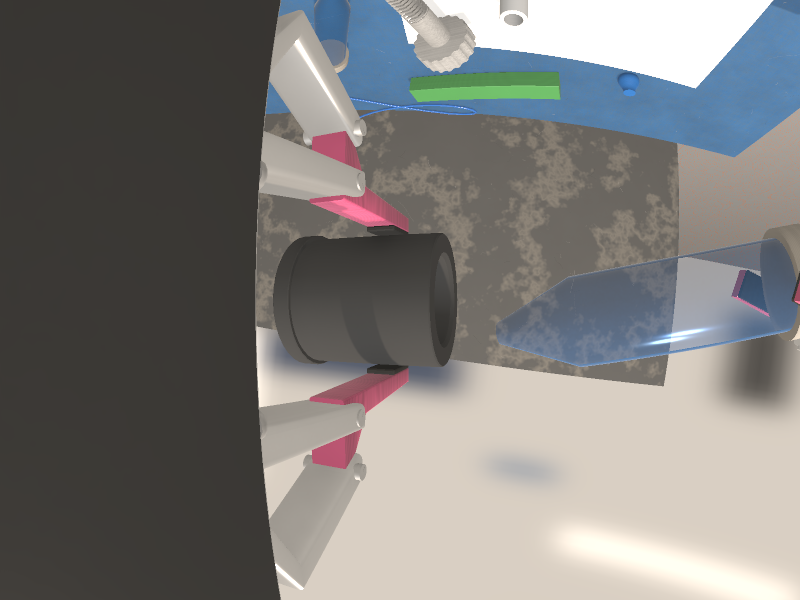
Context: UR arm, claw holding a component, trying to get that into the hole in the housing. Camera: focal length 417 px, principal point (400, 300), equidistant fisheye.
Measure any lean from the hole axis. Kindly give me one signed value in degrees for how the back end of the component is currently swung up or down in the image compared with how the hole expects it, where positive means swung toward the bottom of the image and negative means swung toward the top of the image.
-9°
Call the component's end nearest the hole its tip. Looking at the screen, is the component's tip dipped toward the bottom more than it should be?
Yes
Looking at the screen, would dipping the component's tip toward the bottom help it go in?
No
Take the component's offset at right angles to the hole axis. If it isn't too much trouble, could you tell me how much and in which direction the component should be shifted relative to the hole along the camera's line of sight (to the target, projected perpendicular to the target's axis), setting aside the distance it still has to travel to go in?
2.8 mm away from the camera
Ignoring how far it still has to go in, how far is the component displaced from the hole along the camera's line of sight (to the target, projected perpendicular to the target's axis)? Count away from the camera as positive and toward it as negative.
-2.8 mm
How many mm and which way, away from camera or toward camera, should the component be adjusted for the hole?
2.8 mm away from the camera.
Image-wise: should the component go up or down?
Up
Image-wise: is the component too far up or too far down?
Too far down
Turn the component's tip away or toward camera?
toward
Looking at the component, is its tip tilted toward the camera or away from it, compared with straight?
away
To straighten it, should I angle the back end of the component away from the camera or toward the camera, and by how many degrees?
Away from the camera, 12 degrees
